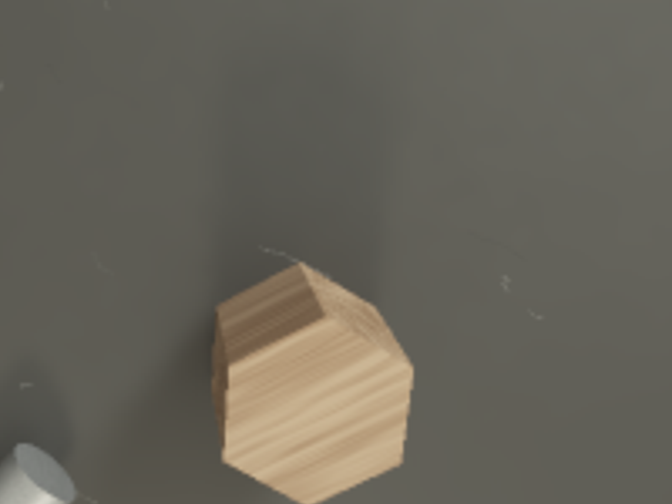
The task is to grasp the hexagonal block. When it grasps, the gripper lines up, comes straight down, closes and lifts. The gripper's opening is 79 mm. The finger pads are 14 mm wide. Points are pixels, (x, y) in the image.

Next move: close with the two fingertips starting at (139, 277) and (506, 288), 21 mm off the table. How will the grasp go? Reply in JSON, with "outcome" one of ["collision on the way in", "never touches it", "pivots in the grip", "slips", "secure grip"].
{"outcome": "slips"}
